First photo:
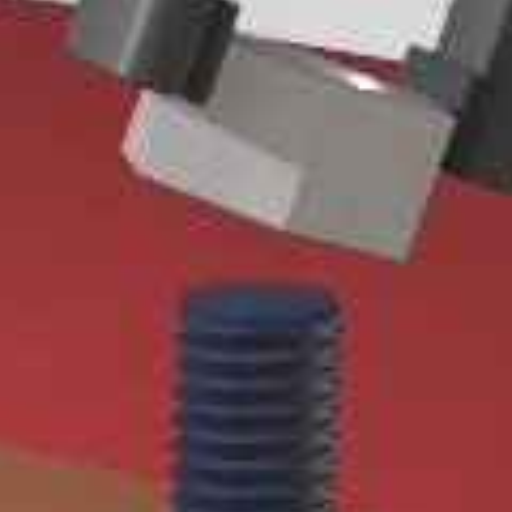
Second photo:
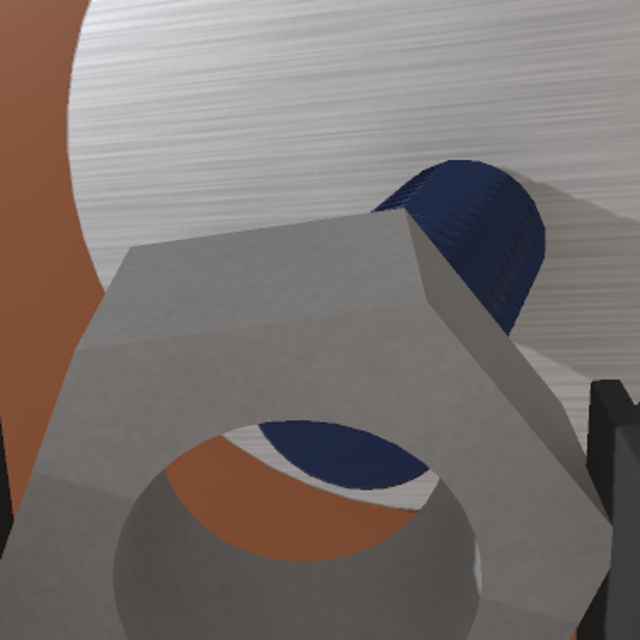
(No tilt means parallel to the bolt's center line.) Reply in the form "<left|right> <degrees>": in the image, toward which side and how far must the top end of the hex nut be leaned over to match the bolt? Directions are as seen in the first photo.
left 18

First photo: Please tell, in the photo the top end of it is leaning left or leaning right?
right

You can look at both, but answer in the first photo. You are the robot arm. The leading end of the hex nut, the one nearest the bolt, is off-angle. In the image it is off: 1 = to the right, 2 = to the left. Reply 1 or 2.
2

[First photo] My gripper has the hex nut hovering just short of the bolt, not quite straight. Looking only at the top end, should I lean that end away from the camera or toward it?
Toward the camera.
